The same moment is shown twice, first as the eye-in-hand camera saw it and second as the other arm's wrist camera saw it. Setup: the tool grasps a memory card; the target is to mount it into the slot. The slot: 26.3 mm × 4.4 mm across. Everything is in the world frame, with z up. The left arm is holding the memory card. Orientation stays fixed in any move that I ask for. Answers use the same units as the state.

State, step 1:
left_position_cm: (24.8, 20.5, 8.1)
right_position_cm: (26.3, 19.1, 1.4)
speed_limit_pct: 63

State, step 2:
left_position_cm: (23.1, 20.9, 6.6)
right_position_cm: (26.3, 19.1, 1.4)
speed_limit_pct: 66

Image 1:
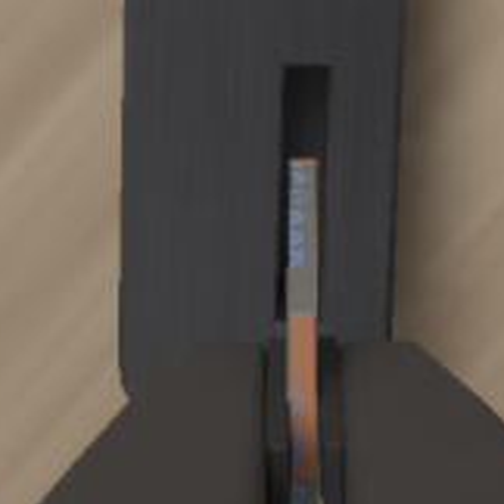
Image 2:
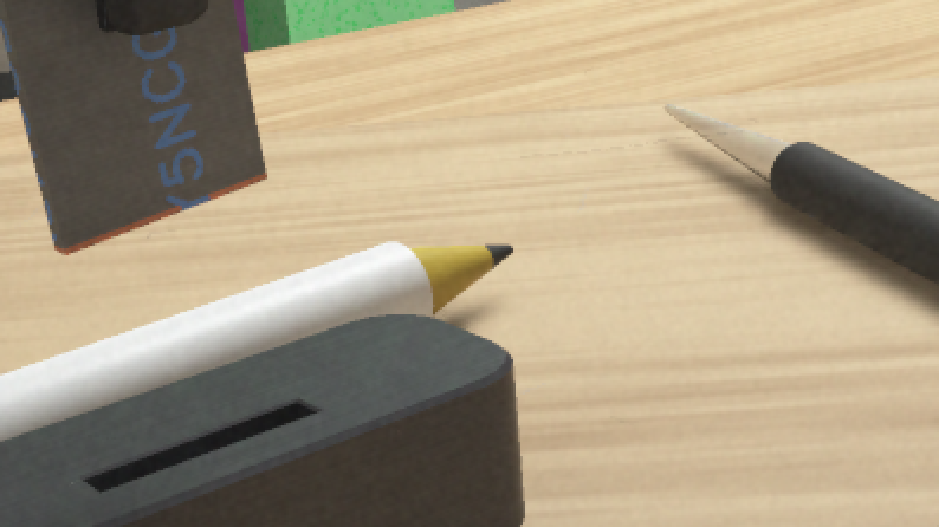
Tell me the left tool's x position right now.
23.1
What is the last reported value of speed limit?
66%
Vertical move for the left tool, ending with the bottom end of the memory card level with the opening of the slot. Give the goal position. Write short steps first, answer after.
Now at (23.1, 20.9, 6.6)
Move by (0.0, 0.0, -2.6)
x: 23.1 + 0.0 = 23.1
y: 20.9 + 0.0 = 20.9
z: 6.6 - 2.6 = 4.0
Answer: (23.1, 20.9, 4.0)
